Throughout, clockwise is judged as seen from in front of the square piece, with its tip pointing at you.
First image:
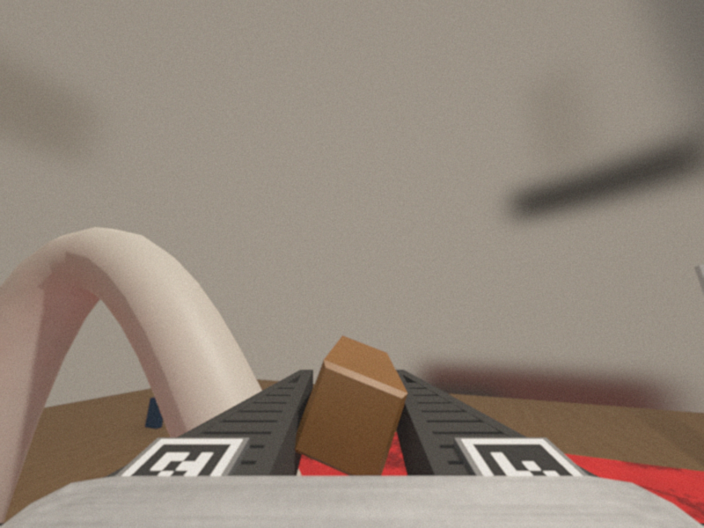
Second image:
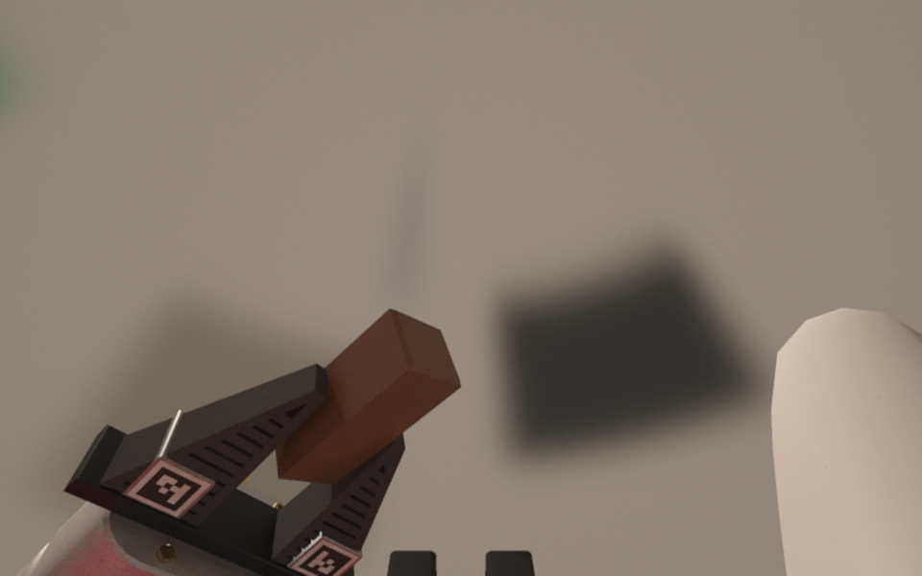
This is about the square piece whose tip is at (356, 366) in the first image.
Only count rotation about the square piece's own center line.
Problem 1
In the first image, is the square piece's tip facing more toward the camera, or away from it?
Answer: away
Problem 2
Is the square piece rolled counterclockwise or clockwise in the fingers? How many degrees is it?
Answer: counterclockwise, 20°
